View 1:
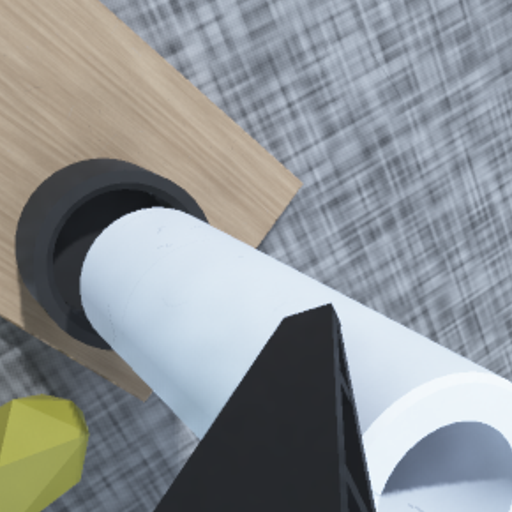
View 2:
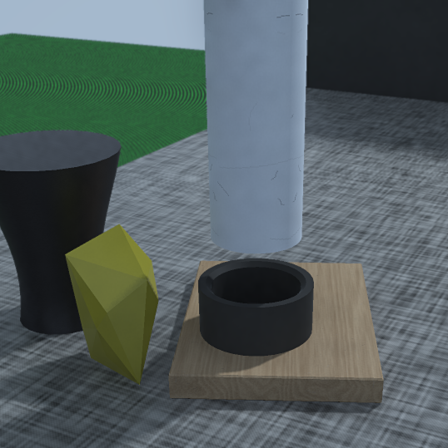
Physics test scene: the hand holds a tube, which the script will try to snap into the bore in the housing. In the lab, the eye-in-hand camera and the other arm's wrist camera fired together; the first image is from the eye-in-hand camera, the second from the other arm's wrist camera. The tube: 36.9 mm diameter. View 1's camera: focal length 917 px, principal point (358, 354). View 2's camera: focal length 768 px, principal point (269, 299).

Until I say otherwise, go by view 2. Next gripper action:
It's lined up and straight, so push it straight in.
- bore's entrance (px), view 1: (128, 263)
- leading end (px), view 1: (156, 283)
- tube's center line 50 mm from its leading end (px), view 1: (239, 344)
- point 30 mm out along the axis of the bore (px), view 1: (167, 292)
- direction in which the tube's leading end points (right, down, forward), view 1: [-0.51, -0.31, 0.80]
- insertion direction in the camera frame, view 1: [-0.51, -0.31, 0.81]
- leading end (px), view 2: (256, 235)
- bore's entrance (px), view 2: (256, 281)
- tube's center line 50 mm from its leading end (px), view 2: (256, 112)
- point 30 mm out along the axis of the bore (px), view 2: (255, 213)
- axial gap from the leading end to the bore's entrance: 2.1 cm
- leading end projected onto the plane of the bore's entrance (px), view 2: (256, 281)
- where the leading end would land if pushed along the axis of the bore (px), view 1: (130, 263)
